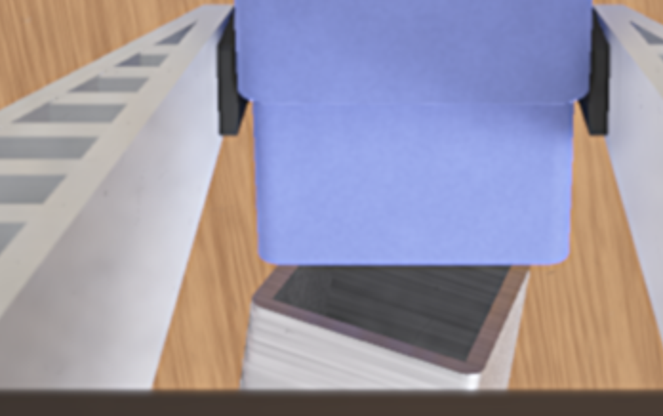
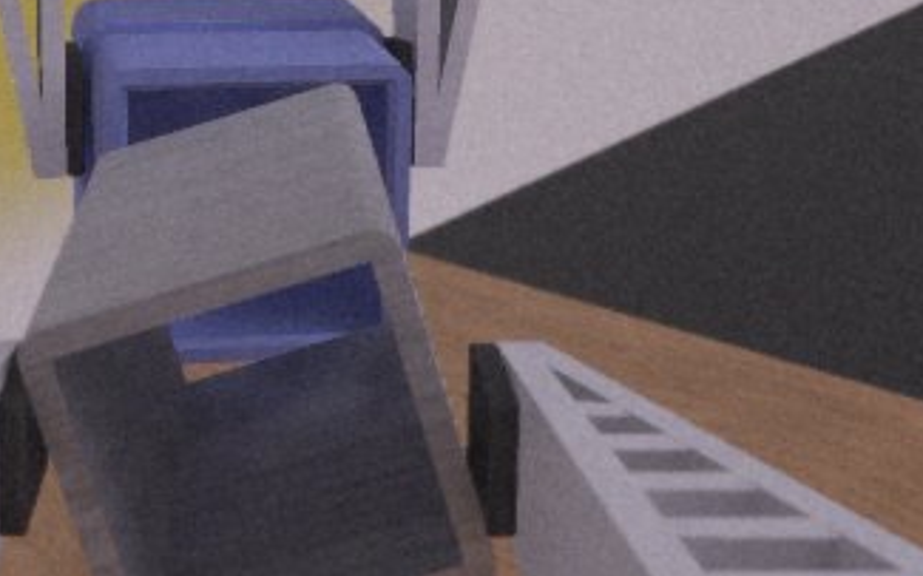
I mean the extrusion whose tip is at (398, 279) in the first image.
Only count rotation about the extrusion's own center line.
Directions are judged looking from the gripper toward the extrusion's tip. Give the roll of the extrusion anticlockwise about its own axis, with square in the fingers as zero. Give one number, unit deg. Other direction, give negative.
18
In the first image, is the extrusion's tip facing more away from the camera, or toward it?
Toward
